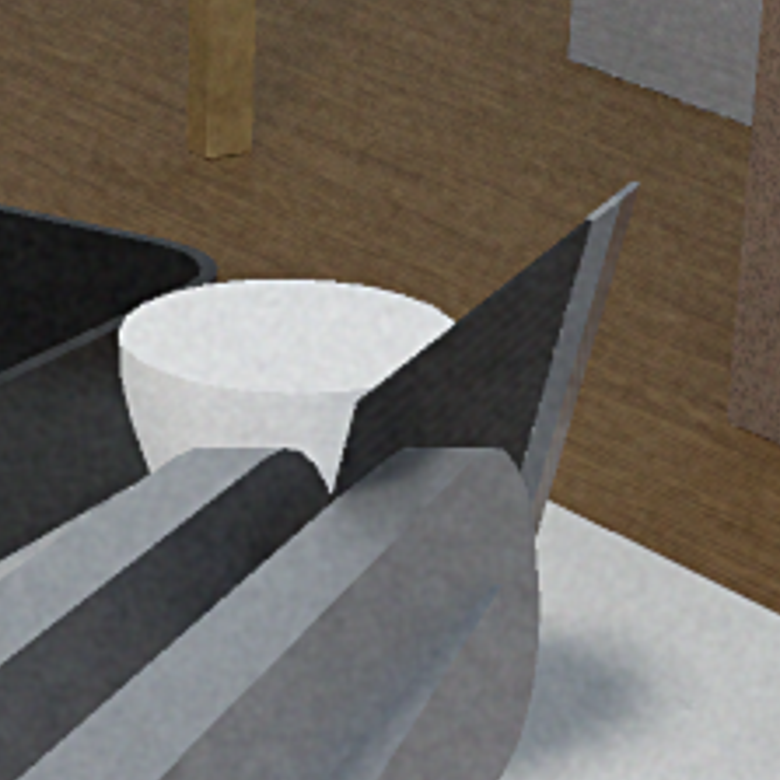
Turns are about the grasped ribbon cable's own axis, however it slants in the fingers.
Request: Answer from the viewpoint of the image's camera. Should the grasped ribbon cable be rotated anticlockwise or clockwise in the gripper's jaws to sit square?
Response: anticlockwise

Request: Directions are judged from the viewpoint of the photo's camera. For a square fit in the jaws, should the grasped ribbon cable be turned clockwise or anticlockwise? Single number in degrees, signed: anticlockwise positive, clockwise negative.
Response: 20

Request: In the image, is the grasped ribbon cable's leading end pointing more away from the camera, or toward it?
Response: away

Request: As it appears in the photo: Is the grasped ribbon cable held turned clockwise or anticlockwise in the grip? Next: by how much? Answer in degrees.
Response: clockwise, 20 degrees
